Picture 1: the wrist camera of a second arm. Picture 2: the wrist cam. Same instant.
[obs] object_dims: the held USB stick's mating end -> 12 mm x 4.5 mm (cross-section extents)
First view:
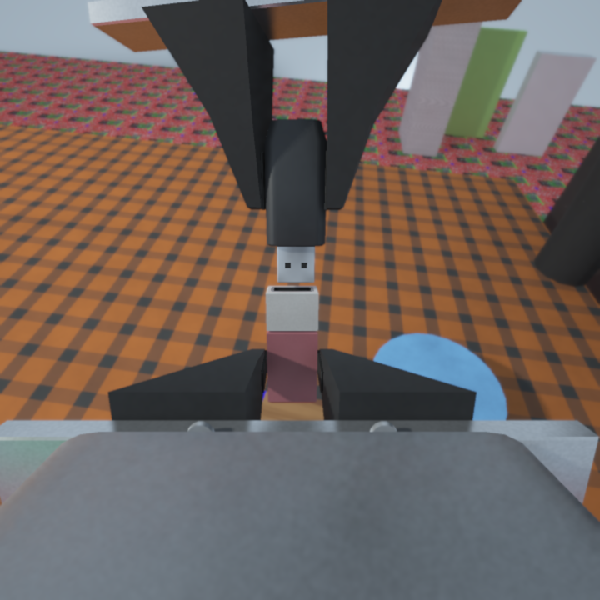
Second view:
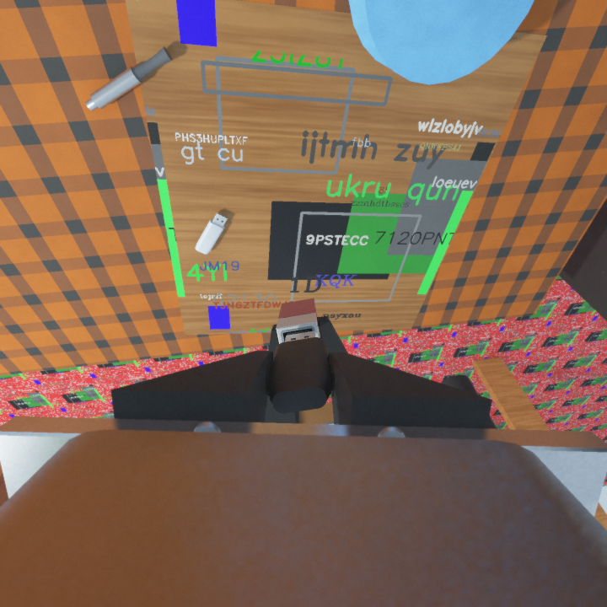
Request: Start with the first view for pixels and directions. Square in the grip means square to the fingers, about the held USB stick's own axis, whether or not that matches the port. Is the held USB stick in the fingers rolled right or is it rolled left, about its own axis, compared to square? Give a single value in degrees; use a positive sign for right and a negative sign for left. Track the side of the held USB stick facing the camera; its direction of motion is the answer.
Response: 11
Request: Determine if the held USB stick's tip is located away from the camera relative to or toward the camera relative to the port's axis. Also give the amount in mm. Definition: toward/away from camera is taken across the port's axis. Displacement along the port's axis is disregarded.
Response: 0 mm
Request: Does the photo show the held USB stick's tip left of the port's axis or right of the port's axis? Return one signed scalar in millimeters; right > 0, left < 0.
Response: 1
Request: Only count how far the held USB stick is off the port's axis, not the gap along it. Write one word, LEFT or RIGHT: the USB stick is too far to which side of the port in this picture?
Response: RIGHT
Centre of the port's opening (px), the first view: (292, 289)
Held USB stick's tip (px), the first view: (296, 281)
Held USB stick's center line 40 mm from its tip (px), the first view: (296, 151)
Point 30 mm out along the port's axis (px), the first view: (292, 195)
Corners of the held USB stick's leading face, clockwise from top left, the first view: (278, 279), (313, 279), (314, 282), (277, 282)
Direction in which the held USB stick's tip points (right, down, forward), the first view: [0.00, 0.96, 0.26]
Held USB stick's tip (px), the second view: (301, 338)
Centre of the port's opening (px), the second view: (298, 335)
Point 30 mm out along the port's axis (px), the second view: (296, 367)
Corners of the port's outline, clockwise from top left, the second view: (282, 332), (311, 328), (313, 338), (284, 343)
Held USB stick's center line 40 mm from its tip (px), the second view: (299, 385)
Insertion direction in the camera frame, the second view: [0.02, -0.25, 0.97]
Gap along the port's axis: 3 mm
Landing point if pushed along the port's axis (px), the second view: (301, 335)
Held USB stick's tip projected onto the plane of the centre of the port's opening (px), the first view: (295, 289)
